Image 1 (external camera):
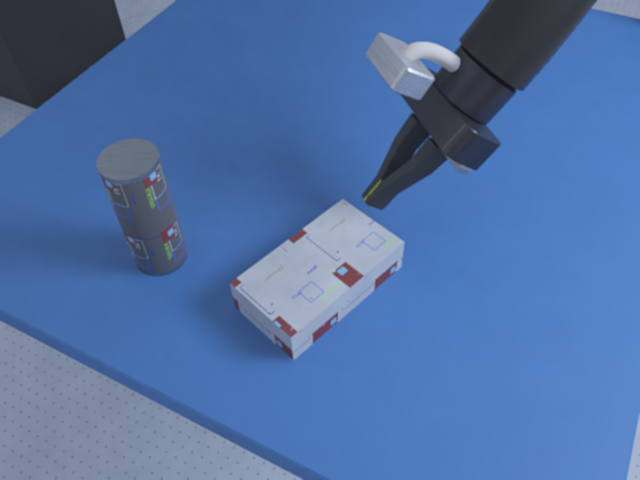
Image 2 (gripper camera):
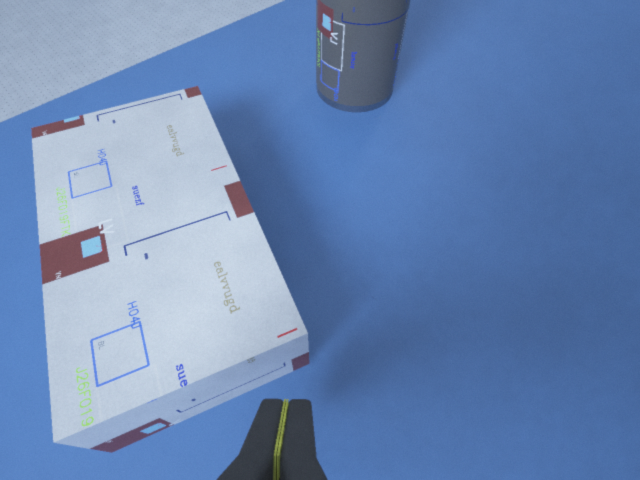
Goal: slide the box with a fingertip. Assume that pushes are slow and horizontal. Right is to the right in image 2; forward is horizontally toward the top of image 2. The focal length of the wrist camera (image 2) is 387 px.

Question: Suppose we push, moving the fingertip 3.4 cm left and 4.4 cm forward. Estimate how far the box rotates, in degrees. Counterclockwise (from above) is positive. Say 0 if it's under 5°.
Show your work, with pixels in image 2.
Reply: The push goes from (286, 433) to (202, 305).
In image 2, it goes mostly up.
The center of mass is at (162, 238). Projected to the push's height, it's at (154, 227).
The push's line passes through the center of mass.
Pushing up, through the center of mass, slides it with almost no turn.
Answer: 0
